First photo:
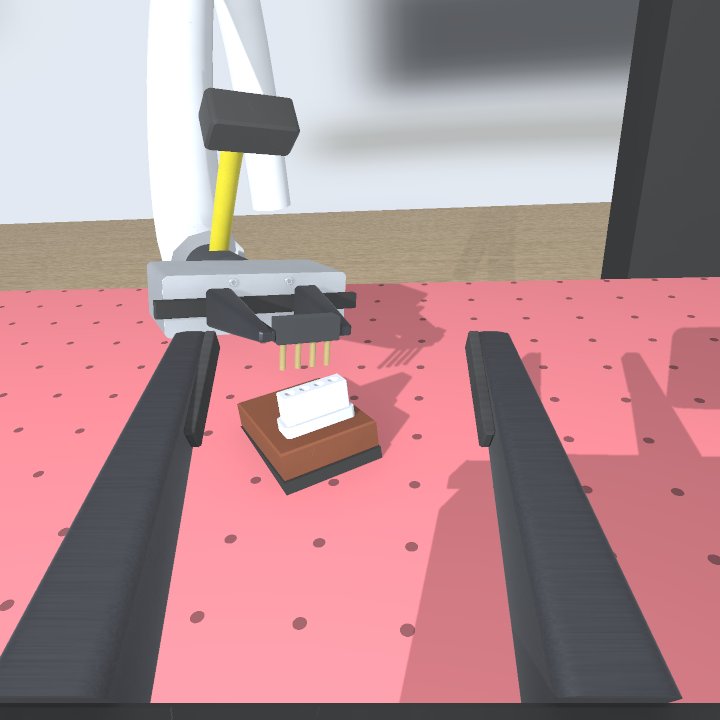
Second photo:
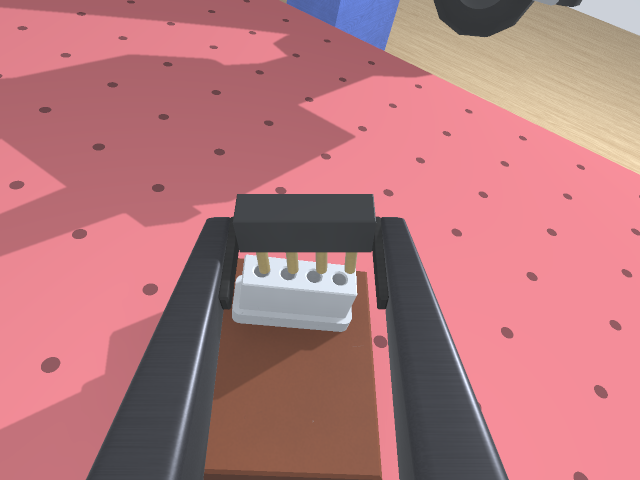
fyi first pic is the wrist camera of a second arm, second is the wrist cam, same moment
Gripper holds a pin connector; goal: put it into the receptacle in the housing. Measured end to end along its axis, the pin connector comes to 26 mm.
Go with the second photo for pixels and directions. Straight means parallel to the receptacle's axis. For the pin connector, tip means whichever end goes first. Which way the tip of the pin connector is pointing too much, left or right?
It points too much to the right.
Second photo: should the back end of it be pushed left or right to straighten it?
right
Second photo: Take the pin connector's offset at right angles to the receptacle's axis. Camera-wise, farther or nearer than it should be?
Nearer
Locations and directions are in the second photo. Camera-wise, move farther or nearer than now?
Farther
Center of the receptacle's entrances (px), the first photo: (311, 386)
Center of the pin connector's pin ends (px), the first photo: (304, 366)
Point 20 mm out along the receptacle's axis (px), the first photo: (305, 349)
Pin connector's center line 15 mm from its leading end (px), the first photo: (305, 338)
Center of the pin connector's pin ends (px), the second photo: (307, 269)
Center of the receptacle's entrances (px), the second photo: (301, 274)
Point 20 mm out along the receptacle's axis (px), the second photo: (312, 234)
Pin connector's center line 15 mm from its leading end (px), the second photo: (306, 236)
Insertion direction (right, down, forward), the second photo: [-0.19, 0.60, 0.78]
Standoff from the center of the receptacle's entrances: 0.009 m
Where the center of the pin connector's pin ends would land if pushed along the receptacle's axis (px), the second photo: (302, 286)
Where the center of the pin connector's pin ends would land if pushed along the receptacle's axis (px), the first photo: (307, 383)
